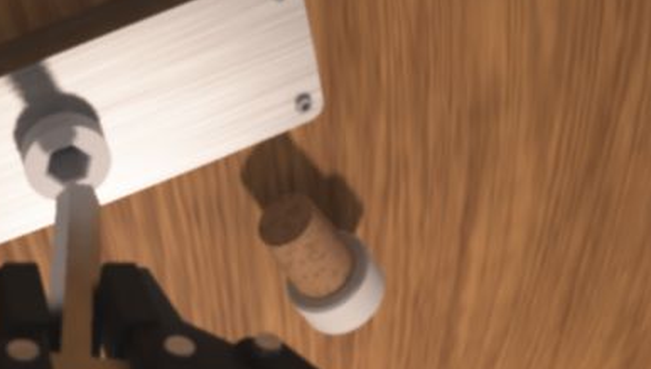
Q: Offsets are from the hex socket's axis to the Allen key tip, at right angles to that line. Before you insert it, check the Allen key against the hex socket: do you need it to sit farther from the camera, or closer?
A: Closer
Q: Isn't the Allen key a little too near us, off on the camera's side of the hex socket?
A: No
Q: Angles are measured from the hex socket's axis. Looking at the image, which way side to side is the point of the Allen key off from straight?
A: Right
